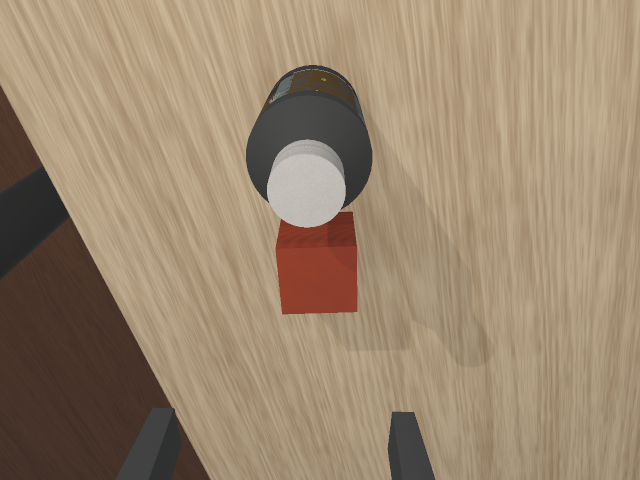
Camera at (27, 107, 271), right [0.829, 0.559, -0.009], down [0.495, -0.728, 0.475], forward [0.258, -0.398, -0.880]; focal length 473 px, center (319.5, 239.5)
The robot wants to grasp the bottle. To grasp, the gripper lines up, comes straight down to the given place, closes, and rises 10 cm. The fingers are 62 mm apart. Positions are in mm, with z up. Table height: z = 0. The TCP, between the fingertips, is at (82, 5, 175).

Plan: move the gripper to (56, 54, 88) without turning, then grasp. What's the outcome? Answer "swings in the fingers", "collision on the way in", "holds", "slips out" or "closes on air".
holds
